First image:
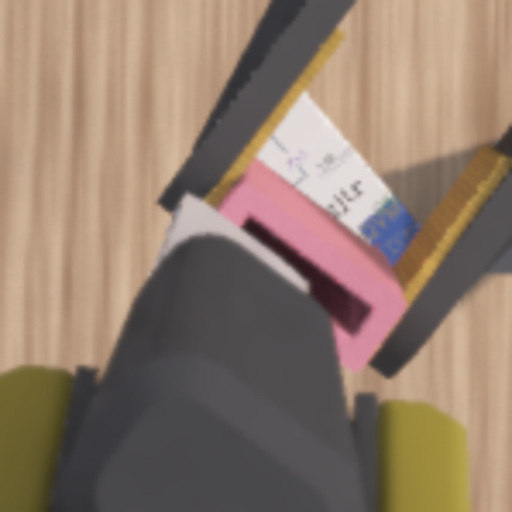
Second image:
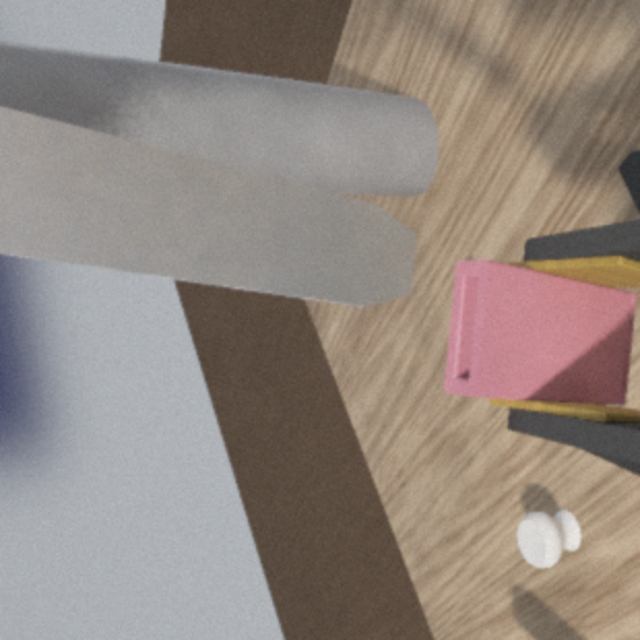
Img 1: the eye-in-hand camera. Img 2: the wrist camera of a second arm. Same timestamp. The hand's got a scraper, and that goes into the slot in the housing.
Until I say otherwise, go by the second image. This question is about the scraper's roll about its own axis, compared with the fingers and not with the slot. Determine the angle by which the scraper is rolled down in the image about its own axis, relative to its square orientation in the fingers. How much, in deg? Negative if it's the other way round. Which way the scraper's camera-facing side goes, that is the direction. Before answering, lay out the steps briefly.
Across its tip, its midline runs from (409, 294) to (414, 233)
Square in the fingers, that would run from (418, 290) to (406, 239)
So it's rolled about 31° down in the image
Answer: 31

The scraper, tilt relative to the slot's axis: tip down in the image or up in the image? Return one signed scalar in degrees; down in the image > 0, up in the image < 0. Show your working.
Tip at (412, 264)
50 mm back along its center line: (48, 191)
If it were straight, that would be at (48, 191)
The difference has a component of 0.0 px down in the image
At about 8.4 px/mm, that's 0.0 / 8.4 = 0.0 mm
Its back end leans asin(0.0 / 50) = 0° that way
Answer: 0

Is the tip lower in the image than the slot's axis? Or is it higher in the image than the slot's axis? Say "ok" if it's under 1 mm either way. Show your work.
Tip at (412, 264), slot at (465, 327)
Gap along the axis ≈ 12.9 mm
Pushed straight in, it lands at (474, 276)
Its miss has a component of 51.6 px up in the image
Scale that way ≈ 5.48 px/mm
Offset = 51.6 / 5.48 = 9.4 mm
Answer: higher

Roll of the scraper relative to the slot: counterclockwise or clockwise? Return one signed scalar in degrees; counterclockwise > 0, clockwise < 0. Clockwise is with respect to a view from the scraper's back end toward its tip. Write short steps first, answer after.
Across its tip, its midline runs from (409, 294) to (414, 233)
Matched to the slot, that would run from (409, 294) to (415, 233)
So it's rolled about 0°
Answer: 0

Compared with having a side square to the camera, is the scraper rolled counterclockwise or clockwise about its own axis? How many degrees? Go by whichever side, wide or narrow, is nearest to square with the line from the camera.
counterclockwise, 9°
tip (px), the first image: (242, 236)
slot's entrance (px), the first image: (300, 276)
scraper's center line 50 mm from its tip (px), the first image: (235, 305)
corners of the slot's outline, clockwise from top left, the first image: (249, 215), (373, 310), (352, 338), (227, 243)
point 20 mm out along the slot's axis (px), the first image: (302, 303)
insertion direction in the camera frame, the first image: [-0.04, 0.10, 0.99]
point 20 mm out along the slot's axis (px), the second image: (365, 313)
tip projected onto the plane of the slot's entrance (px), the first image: (243, 222)
